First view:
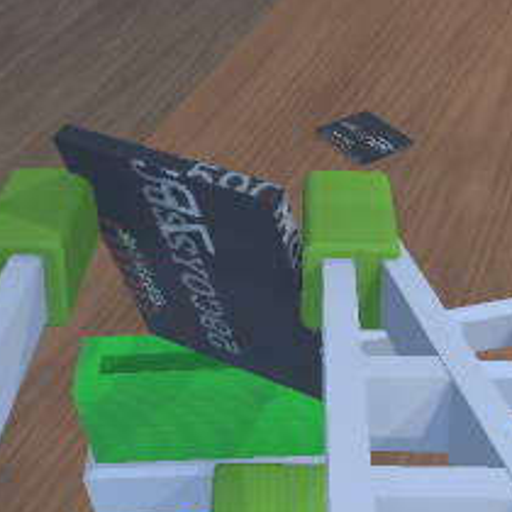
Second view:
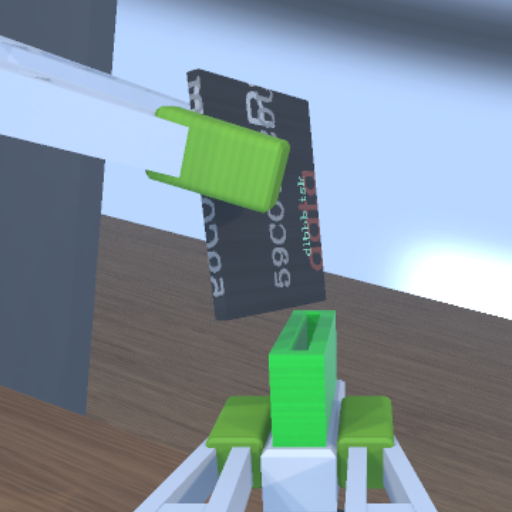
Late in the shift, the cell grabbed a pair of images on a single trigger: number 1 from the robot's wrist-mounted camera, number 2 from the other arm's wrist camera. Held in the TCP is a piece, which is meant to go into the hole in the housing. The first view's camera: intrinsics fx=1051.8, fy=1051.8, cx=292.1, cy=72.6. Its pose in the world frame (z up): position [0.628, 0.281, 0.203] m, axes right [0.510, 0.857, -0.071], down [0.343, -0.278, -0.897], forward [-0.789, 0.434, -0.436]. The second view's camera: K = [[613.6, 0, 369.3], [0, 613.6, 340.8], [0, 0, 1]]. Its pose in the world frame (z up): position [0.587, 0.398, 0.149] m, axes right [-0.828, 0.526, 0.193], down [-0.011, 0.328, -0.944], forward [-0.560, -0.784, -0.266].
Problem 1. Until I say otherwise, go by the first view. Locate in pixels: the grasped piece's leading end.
(244, 361)
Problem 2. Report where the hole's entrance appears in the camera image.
(205, 358)
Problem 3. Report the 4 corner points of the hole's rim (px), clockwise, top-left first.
(101, 354), (313, 344), (313, 363), (97, 372)
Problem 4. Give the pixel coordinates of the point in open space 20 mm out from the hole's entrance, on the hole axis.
(178, 234)
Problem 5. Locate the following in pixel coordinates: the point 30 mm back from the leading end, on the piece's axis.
(167, 174)
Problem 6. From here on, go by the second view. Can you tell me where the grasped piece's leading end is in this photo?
(276, 309)
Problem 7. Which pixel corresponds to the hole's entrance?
(306, 329)
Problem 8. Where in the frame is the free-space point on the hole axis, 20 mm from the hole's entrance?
(303, 201)
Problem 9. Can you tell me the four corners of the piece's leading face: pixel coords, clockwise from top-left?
(215, 321), (315, 301), (326, 300), (227, 320)
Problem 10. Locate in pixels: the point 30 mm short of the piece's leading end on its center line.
(255, 101)
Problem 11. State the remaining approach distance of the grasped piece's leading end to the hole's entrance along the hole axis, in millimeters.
4.2 mm
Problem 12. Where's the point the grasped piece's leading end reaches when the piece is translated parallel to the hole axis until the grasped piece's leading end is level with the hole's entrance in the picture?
(277, 337)
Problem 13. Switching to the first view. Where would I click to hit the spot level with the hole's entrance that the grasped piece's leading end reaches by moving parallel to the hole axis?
(249, 385)
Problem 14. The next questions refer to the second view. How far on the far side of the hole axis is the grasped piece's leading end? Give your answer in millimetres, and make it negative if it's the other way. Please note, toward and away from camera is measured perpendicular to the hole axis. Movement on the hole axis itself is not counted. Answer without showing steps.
-4.6
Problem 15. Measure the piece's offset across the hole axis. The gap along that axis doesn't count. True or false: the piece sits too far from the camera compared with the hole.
False
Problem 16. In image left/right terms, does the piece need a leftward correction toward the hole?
No
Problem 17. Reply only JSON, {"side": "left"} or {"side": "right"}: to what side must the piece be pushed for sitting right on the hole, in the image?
{"side": "right"}
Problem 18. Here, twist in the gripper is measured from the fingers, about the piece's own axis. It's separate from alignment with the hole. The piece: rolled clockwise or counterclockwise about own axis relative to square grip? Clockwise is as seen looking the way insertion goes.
clockwise
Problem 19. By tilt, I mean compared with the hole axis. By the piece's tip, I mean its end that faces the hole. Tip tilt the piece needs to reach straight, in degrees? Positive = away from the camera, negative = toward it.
+7°
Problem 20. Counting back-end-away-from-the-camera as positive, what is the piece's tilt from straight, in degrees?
7 degrees
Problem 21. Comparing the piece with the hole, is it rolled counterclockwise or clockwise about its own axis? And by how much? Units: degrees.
clockwise, 29 degrees
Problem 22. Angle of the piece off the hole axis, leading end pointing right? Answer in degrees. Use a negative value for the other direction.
4
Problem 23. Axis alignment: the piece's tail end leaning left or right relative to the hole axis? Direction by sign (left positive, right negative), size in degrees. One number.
4
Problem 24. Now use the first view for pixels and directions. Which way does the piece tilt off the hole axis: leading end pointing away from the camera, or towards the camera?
away
